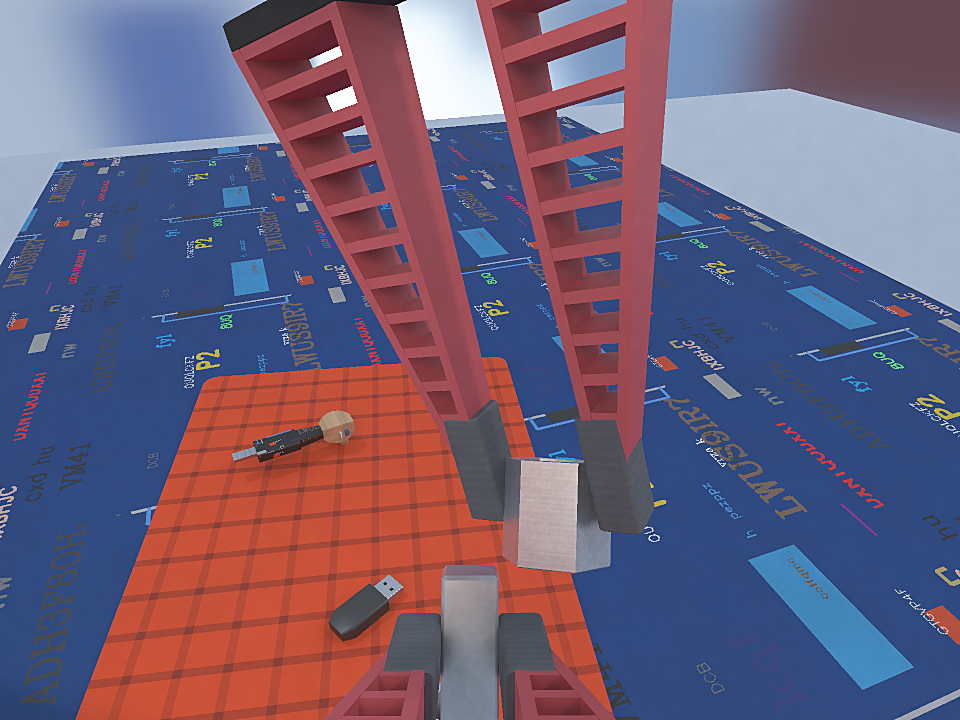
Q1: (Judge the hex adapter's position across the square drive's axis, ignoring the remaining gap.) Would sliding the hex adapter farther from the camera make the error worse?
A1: Yes
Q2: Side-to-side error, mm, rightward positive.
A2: 19.9 mm
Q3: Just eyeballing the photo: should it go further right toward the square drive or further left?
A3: It should go further left.
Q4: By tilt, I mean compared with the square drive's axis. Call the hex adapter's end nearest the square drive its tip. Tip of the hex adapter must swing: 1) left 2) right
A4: 2
